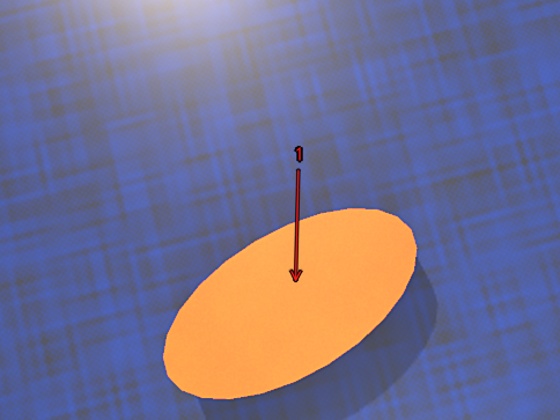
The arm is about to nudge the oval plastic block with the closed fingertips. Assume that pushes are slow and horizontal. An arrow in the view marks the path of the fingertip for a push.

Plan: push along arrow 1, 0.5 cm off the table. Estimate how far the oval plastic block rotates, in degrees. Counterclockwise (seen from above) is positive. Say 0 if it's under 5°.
0

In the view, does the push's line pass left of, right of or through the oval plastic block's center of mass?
Through it

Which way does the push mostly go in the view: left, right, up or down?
down

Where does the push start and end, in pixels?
From (298, 170) to (295, 280)
